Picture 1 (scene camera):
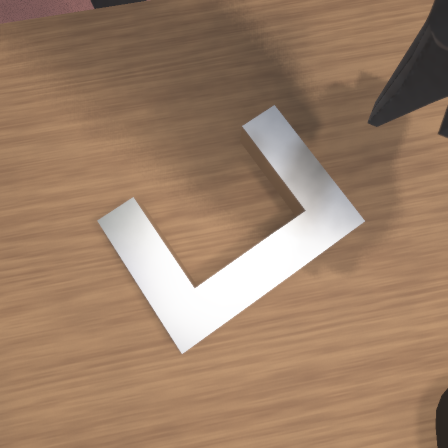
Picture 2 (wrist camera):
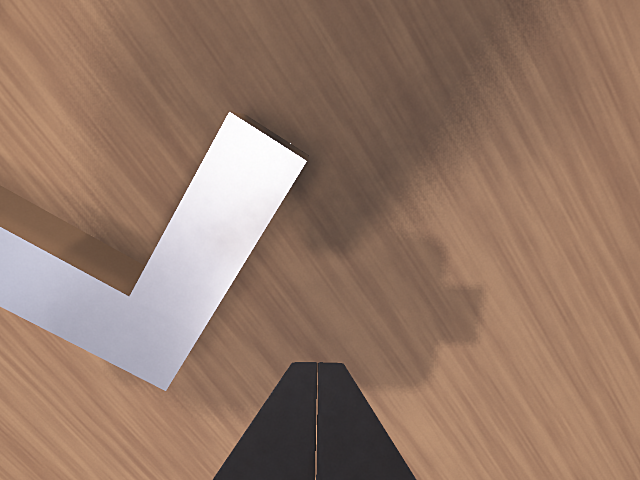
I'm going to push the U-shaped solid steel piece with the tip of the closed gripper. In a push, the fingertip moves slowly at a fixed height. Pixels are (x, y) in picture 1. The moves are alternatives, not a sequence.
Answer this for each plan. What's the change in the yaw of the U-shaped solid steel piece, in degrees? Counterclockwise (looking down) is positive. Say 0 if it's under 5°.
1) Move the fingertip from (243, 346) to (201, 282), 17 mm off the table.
-18
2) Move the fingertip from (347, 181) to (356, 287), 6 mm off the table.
-21
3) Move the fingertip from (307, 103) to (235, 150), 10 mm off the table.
18
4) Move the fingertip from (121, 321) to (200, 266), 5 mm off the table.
0
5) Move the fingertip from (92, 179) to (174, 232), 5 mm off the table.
17
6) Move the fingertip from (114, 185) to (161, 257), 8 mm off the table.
21
